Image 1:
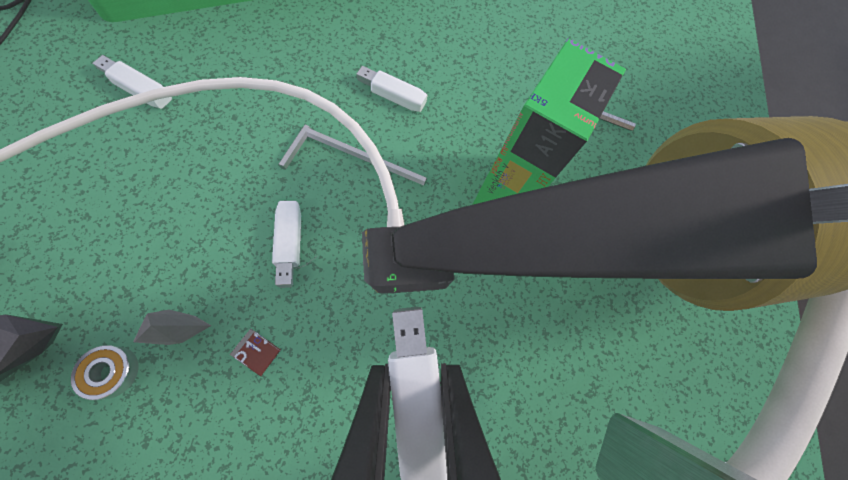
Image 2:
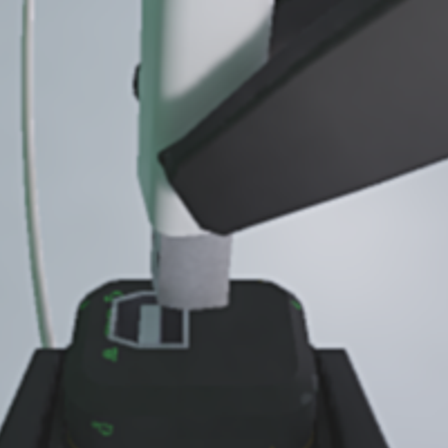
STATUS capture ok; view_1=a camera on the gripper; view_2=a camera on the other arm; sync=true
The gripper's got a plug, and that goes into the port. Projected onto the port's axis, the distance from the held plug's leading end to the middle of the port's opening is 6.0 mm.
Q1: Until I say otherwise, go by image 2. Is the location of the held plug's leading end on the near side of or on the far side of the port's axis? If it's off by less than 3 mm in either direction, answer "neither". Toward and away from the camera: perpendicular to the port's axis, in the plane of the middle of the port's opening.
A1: neither

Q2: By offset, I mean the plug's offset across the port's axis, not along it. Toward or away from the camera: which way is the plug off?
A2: Toward the camera

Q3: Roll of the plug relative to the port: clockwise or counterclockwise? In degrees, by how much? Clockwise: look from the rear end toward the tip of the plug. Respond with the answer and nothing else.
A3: Counterclockwise, 11.8 degrees

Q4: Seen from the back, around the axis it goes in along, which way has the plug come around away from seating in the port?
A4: Counterclockwise

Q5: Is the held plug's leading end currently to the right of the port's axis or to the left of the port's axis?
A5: Right

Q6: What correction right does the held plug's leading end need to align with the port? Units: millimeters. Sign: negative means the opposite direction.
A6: -4.2

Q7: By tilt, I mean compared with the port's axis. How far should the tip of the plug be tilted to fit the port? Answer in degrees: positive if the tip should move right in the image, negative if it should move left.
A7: +2.8°

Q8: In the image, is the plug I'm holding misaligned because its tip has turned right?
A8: No

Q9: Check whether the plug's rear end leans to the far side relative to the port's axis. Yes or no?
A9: No

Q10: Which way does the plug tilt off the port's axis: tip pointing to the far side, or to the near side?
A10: Far side
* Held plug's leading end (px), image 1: [407, 309]
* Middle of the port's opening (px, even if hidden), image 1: [398, 286]
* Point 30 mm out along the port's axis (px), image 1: [403, 391]
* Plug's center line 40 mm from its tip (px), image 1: [423, 457]
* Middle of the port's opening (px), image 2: [149, 318]
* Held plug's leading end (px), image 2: [186, 285]
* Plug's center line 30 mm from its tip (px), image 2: [201, 44]
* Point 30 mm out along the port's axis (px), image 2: [143, 86]
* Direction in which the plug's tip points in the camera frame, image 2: [-0.05, 0.89, 0.45]
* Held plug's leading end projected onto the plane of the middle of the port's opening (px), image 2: [186, 327]
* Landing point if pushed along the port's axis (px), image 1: [406, 287]
